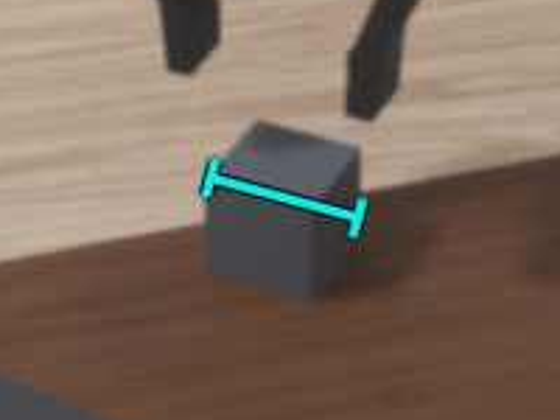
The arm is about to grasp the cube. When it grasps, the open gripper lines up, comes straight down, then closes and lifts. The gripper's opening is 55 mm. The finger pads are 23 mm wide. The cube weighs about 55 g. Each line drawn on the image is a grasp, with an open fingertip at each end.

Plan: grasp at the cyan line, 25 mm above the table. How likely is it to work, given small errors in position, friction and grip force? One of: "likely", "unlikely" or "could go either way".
likely
